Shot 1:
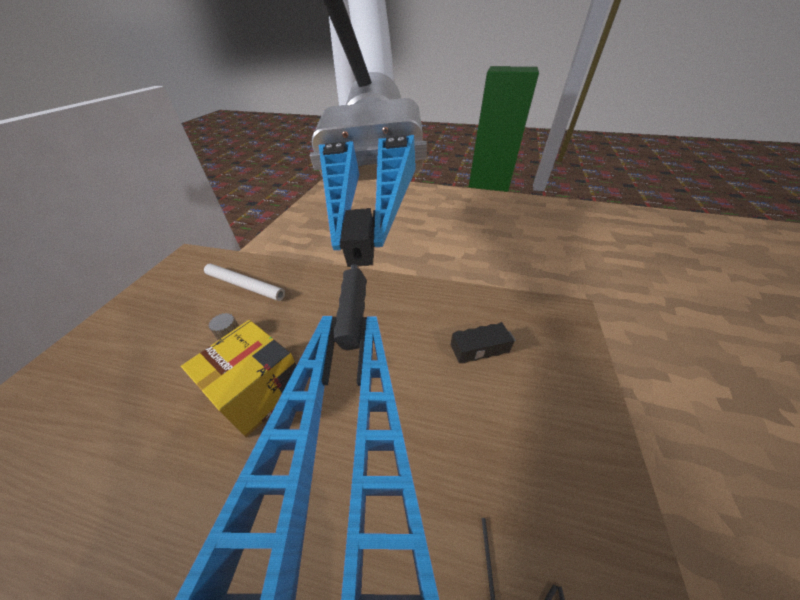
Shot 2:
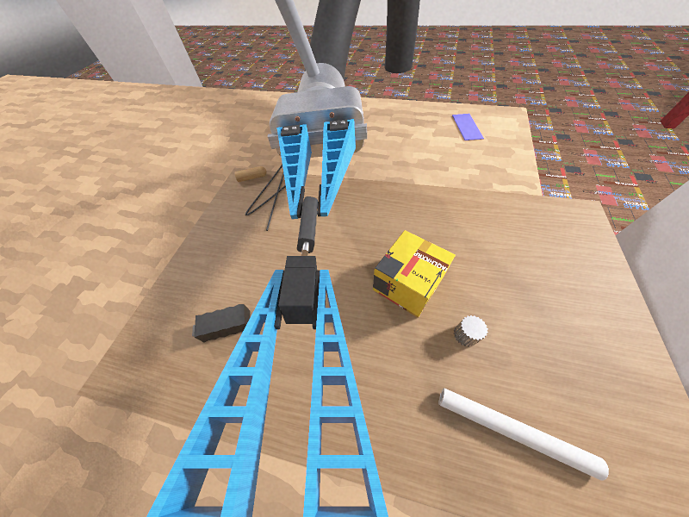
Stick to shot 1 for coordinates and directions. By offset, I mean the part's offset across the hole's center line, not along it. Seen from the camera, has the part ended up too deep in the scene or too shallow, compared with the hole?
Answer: Too deep
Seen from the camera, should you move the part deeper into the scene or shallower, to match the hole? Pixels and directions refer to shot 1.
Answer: Shallower
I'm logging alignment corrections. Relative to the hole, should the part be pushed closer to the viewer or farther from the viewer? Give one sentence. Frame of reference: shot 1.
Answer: It should be pushed closer to the viewer.
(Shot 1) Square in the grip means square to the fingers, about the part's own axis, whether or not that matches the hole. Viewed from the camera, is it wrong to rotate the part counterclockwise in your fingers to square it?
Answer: Yes
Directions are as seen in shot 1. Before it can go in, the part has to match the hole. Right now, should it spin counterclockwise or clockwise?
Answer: clockwise
